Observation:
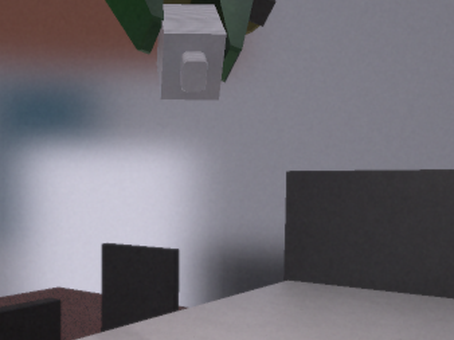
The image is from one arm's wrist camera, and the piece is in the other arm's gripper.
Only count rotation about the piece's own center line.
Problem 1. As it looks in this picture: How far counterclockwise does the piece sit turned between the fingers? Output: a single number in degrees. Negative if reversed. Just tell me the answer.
20.0
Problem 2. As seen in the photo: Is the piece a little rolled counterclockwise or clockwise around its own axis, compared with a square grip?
counterclockwise
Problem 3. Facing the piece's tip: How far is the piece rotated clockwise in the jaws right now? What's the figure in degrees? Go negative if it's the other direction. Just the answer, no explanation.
-20.0
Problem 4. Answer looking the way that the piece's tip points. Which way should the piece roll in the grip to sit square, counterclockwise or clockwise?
counterclockwise
